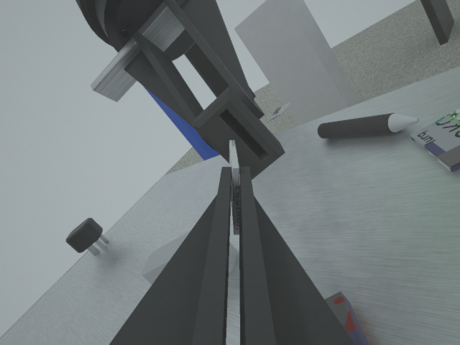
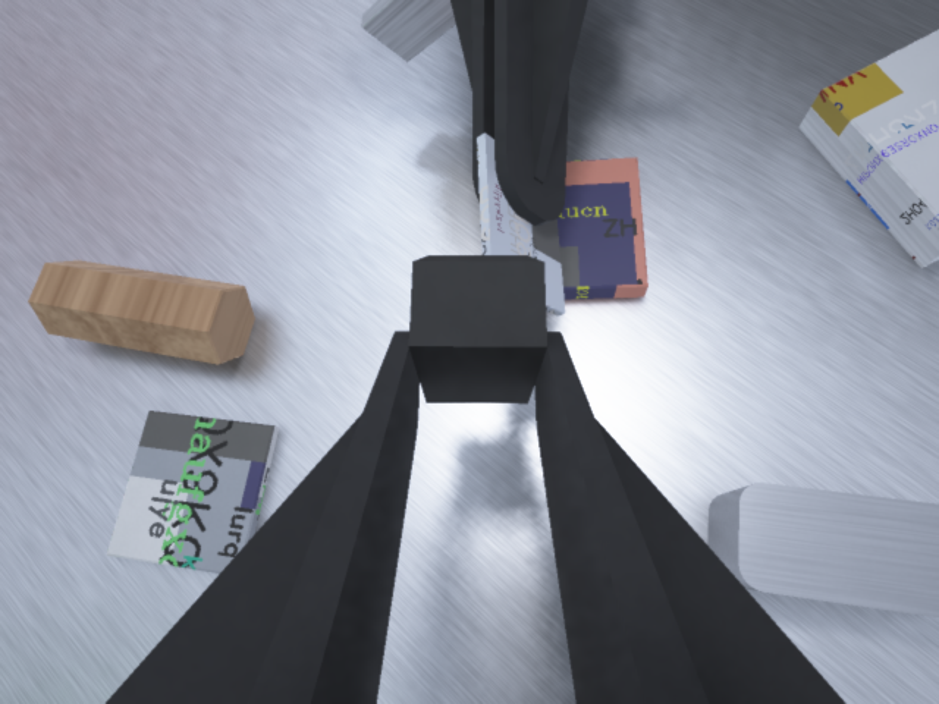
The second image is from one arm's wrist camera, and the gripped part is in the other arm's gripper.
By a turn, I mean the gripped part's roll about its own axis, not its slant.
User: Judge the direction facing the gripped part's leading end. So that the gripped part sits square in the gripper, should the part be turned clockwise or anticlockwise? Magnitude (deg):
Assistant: 2 degrees anticlockwise
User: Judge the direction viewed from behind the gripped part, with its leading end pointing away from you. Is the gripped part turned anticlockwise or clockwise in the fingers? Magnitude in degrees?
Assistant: 2 degrees anticlockwise
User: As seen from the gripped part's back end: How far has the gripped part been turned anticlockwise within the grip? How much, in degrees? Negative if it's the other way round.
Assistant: +2
